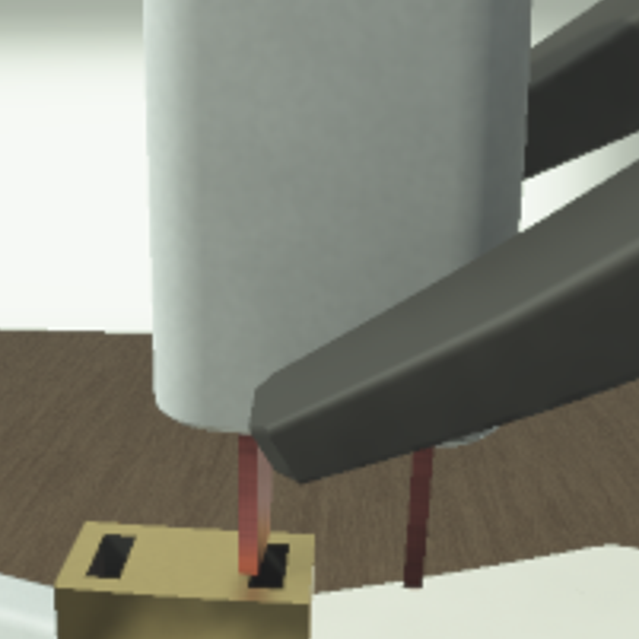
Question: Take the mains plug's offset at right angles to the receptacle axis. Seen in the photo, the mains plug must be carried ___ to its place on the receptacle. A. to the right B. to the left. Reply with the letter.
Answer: B
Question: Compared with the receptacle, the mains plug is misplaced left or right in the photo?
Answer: Right
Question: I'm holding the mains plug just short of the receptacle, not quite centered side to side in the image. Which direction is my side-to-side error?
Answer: Rightward.
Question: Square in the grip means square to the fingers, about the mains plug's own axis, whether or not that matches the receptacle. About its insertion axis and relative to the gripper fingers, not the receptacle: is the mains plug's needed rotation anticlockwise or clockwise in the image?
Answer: anticlockwise
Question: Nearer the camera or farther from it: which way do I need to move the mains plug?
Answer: Farther from it.
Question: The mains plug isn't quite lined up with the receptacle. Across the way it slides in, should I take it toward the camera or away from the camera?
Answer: away
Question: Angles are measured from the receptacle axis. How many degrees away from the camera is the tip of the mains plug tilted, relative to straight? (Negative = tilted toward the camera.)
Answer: 6°
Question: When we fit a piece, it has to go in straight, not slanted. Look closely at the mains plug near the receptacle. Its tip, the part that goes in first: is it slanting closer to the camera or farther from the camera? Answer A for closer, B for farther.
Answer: B
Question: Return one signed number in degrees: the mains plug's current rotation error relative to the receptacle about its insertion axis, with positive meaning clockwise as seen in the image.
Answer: 5
